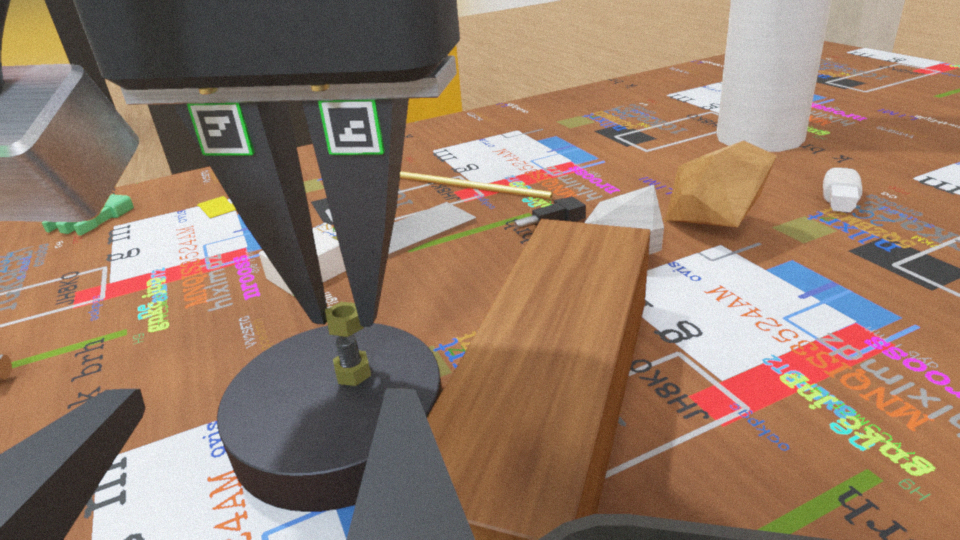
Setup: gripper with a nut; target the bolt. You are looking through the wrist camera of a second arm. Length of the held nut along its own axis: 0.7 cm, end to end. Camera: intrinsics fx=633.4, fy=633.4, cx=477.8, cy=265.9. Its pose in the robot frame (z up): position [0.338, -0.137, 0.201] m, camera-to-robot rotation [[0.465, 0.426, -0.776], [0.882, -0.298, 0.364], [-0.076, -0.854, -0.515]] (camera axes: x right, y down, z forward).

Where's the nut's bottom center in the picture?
(345, 326)

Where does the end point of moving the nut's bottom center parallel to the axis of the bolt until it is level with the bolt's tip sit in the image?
(347, 335)

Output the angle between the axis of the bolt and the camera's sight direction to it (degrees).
54°

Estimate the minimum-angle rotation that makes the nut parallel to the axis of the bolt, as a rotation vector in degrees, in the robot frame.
[4, 1, 0]

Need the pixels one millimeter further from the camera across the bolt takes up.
1.5

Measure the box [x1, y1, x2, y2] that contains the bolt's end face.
[335, 333, 355, 345]

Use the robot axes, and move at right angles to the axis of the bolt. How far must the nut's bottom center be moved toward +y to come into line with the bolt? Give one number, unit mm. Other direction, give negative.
-1.4

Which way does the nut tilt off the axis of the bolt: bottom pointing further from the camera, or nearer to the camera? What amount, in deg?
nearer, 2°

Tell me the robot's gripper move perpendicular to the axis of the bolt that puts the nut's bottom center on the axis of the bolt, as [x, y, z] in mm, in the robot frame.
[1.9, -1.4, 0.0]

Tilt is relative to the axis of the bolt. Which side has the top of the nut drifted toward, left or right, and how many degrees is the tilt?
Right, 4°

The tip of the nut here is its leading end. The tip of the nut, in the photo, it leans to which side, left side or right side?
left

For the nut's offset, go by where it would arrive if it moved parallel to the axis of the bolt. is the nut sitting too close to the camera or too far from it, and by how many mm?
too far from the camera, 2.1 mm

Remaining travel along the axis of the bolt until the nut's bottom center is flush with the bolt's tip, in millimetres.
4.1 mm

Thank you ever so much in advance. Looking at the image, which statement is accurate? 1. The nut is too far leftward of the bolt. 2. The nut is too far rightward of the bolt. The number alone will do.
2

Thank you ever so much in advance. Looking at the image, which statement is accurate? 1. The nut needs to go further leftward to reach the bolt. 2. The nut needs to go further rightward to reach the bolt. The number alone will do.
1

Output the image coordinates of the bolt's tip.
(345, 339)

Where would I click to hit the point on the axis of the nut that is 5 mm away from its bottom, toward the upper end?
(344, 315)

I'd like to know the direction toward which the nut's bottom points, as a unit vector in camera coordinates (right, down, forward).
[0.03, 0.88, 0.48]
